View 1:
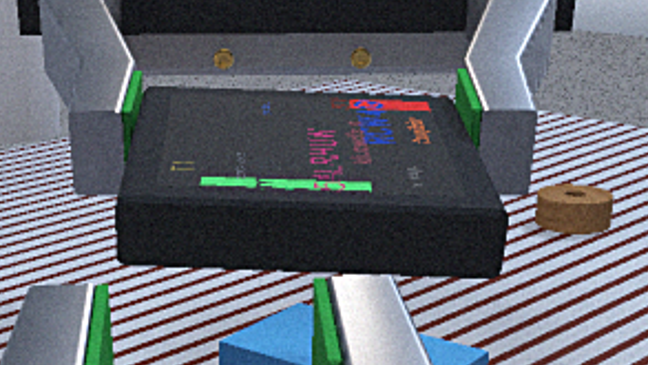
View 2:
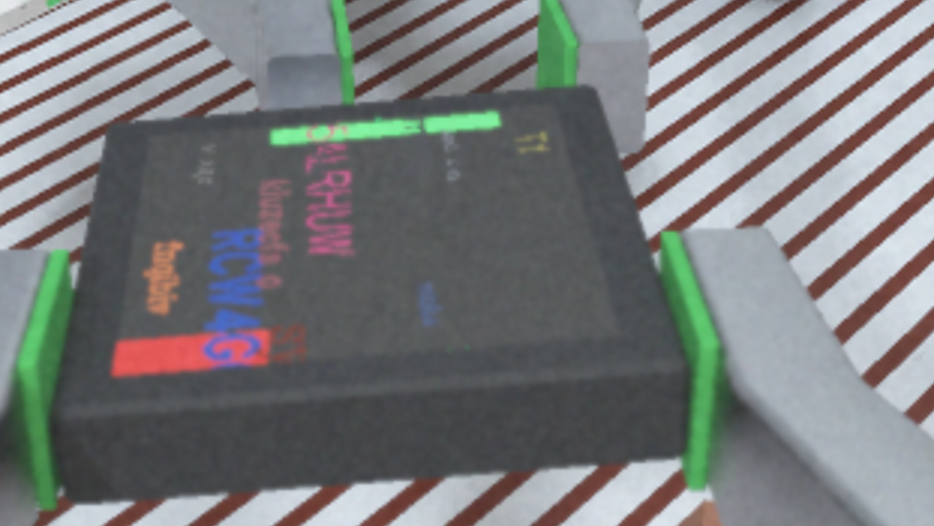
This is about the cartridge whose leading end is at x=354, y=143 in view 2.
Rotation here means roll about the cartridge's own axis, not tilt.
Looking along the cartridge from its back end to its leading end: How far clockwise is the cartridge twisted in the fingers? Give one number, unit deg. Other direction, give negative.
-3
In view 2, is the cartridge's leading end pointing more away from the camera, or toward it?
Away
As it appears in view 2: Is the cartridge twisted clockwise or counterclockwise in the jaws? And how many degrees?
Counterclockwise, 3°
